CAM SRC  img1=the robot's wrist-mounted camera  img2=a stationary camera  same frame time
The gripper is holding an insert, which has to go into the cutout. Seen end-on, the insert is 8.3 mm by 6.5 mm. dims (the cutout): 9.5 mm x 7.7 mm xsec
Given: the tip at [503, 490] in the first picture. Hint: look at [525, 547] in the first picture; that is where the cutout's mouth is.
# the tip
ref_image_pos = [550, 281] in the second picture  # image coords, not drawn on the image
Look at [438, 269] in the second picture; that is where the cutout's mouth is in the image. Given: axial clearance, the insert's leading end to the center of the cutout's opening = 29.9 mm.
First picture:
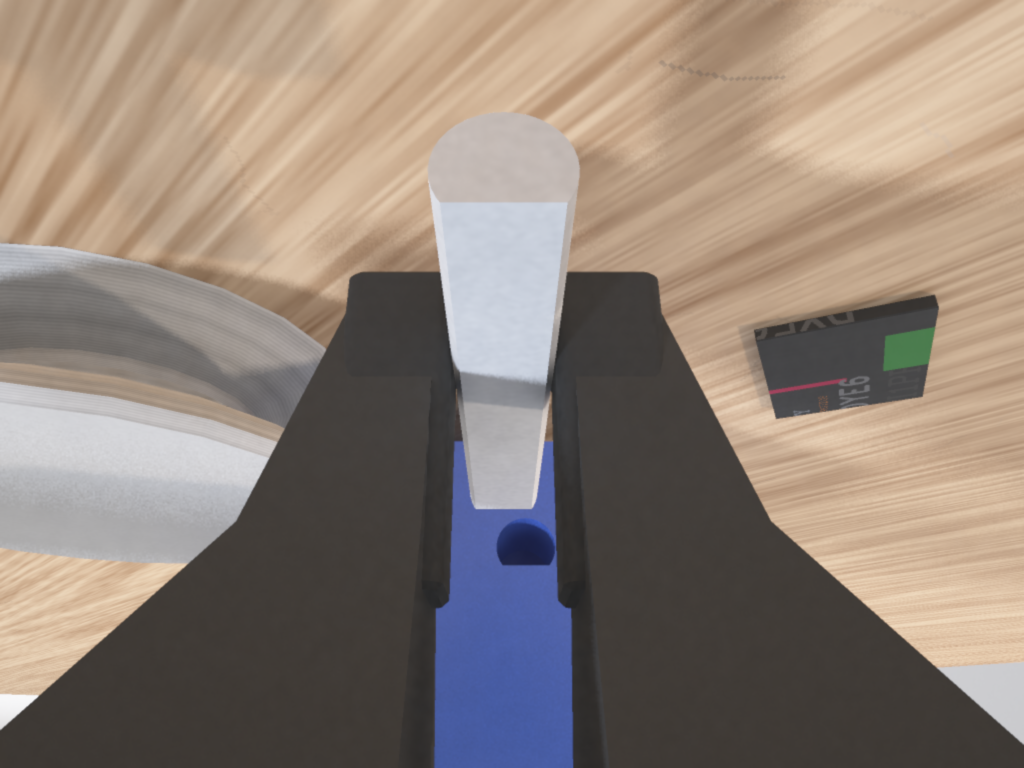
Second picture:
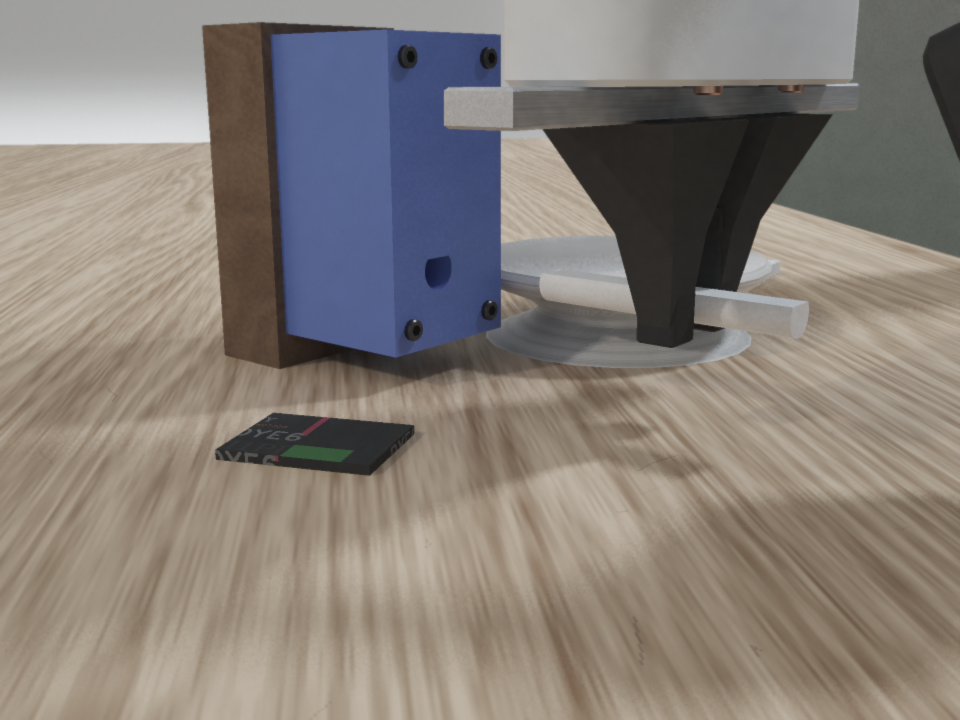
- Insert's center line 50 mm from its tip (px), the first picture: [503, 247]
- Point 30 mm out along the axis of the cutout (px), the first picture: [532, 489]
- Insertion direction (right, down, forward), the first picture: [0.00, 0.44, 0.90]
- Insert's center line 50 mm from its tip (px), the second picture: [763, 311]
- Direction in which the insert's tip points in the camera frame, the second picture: [-0.77, -0.16, 0.62]
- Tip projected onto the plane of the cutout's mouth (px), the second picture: [448, 267]
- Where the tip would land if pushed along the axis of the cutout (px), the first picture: [503, 547]
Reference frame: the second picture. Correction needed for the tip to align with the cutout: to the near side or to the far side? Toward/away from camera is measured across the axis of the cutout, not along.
Near side
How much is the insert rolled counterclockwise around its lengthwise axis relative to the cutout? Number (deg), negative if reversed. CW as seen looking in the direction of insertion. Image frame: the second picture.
-0.2
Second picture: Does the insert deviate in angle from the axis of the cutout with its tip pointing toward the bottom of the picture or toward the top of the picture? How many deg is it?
0.0°
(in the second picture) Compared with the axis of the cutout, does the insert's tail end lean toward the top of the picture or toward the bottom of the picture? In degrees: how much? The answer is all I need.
0.0°
